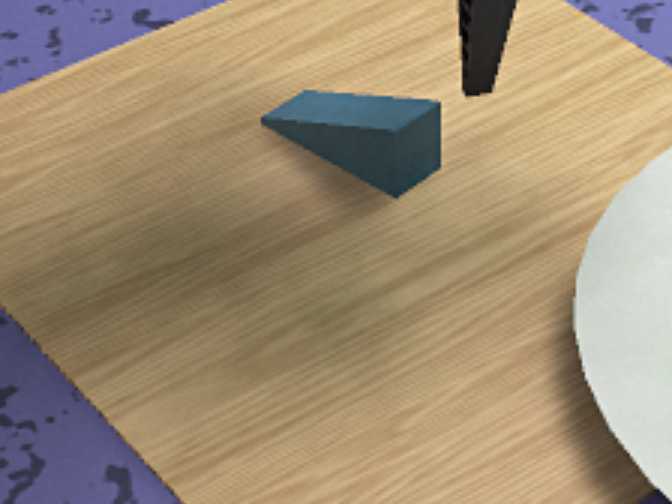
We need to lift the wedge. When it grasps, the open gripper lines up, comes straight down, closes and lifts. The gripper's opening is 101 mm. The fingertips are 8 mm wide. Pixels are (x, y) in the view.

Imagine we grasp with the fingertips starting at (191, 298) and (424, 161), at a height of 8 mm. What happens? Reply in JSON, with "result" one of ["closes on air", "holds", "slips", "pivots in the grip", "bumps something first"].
{"result": "bumps something first"}
